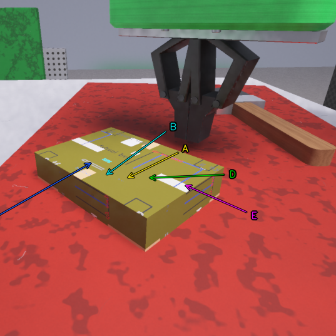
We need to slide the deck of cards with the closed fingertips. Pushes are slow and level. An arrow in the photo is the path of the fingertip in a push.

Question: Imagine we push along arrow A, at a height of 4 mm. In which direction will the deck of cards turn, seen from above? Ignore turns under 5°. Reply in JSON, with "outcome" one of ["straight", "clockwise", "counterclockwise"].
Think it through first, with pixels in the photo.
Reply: The push goes from [177, 152] to [128, 177].
In the photo, it goes mostly left.
The center of mass is at [123, 172]. Projected to the push's height, it's at [123, 179].
The push's line passes through the center of mass.
Pushing left, through the center of mass, slides it with almost no turn.
Answer: {"outcome": "straight"}
